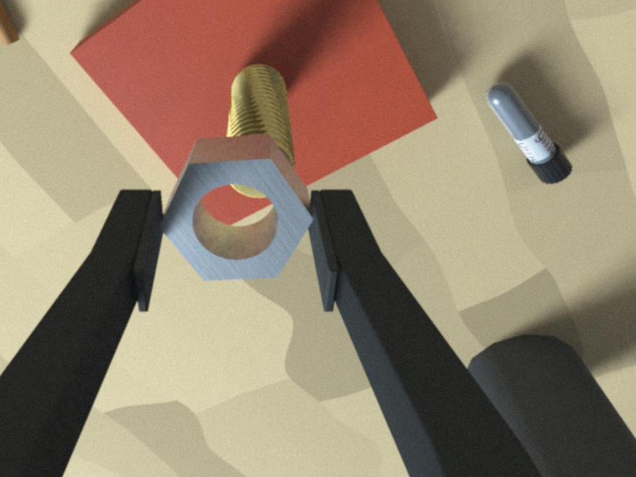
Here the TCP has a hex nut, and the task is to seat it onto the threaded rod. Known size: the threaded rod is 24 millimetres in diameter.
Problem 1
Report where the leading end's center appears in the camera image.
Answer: (237, 192)
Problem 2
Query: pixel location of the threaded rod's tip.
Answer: (259, 170)
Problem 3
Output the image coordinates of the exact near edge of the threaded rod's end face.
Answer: (260, 141)
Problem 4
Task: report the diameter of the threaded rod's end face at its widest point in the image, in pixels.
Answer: 66 px
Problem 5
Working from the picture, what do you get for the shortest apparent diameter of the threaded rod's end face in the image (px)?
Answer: 56 px
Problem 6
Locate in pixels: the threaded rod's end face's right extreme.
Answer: (292, 170)
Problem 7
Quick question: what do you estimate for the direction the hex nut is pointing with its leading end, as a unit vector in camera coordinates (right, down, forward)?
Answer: [0.04, -0.43, 0.90]
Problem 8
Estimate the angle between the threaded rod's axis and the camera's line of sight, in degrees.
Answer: 32 degrees
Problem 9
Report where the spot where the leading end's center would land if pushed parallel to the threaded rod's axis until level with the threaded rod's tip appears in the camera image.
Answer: (238, 178)
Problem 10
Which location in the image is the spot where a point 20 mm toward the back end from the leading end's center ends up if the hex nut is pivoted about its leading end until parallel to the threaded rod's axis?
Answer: (235, 231)
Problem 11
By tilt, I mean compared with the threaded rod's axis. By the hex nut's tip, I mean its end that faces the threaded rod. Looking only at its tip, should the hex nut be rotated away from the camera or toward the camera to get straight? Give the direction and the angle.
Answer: Toward the camera, 9°
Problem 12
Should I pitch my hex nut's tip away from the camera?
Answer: No.
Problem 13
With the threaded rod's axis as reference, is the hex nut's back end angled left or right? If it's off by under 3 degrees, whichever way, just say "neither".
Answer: neither
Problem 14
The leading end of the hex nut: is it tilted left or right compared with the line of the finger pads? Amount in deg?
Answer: right, 2 degrees
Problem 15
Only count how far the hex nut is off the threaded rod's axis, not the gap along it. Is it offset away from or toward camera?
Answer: Away
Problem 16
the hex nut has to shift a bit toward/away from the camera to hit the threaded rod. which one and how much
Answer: toward, 3.3 mm
